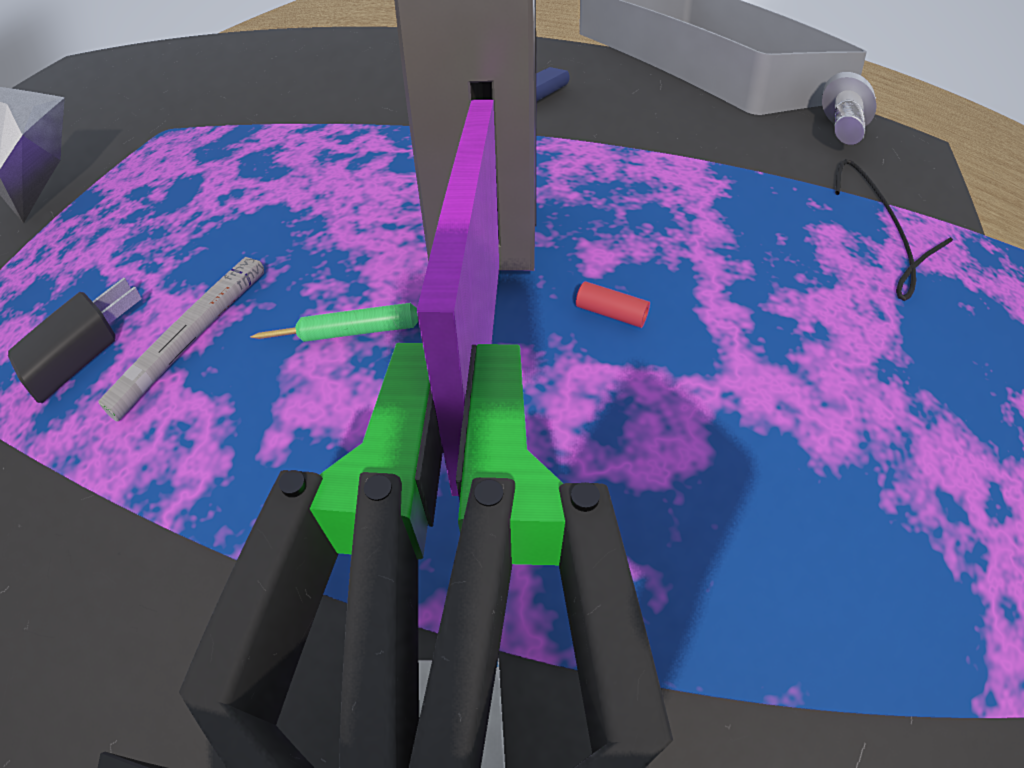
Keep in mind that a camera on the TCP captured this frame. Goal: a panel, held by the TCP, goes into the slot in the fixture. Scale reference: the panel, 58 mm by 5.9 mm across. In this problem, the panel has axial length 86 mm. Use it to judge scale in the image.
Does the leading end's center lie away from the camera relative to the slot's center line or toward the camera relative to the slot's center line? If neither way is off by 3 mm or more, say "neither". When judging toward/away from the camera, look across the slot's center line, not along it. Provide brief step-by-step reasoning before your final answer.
Leading end at (486, 189), slot at (485, 170)
Gap along the axis ≈ 9.1 mm
Pushed straight in, it lands at (488, 174)
Its miss has a component of 3.9 px away from the camera
Scale that way ≈ 2.78 px/mm
Offset = 3.9 / 2.78 = 1.4 mm
Answer: neither
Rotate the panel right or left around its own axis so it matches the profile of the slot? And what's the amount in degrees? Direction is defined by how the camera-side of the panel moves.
1° left
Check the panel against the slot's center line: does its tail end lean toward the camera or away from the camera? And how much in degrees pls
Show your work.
If it were straight, the panel would be seen about 31° from end-on
It's seen about 31° from end-on
Its tail end leans 31 - 31 = 0°
Answer: 0°
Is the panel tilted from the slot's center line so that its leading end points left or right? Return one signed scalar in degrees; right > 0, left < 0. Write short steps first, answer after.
Leading end at (486, 189)
50 mm back along its center line: (469, 299)
If it were straight, that would be at (470, 297)
The difference has a component of 0.6 px left
At about 4.3 px/mm, that's 0.6 / 4.3 = 0.1 mm
Its tail end leans asin(0.1 / 50) = 0° that way
Answer: 0
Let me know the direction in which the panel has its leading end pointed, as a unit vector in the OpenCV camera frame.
[0.05, -0.76, 0.65]
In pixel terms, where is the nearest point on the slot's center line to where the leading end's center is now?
(483, 184)
